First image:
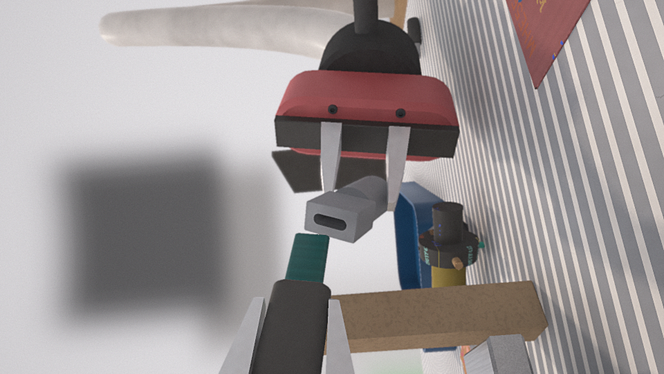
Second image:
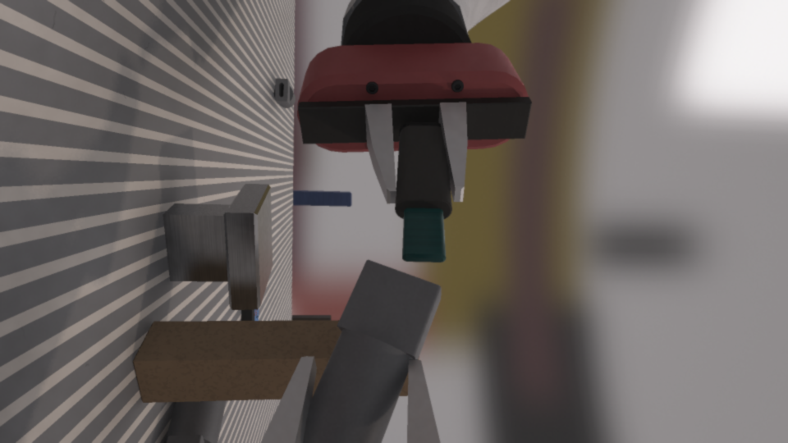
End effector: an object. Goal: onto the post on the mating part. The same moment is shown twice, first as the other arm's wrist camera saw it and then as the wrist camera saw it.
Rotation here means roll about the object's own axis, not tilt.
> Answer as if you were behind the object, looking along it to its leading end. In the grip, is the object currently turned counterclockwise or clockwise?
Counterclockwise
